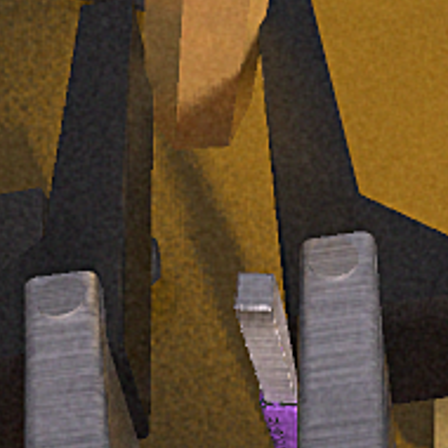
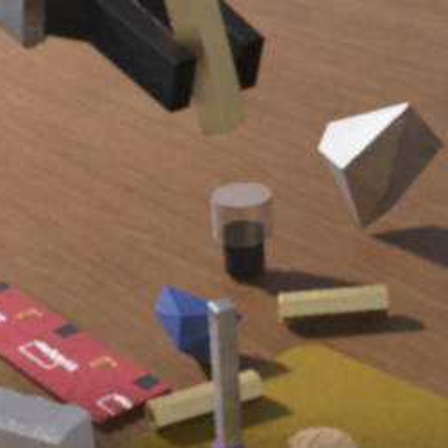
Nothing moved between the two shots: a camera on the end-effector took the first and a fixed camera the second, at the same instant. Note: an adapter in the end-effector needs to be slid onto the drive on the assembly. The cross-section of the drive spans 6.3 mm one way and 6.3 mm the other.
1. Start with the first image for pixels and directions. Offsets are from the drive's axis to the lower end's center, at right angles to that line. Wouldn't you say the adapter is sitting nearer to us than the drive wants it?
No
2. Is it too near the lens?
No
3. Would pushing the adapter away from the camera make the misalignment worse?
Yes
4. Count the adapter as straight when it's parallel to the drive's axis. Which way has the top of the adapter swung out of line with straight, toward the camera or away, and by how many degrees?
Toward the camera, 8°
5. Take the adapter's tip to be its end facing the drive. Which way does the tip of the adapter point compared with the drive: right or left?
Left
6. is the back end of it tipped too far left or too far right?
right
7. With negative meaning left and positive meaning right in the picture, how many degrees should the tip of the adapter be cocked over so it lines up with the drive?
9°
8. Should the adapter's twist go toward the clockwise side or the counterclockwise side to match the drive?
clockwise
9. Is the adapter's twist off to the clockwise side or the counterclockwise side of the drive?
counterclockwise
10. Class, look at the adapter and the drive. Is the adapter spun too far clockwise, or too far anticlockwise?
anticlockwise
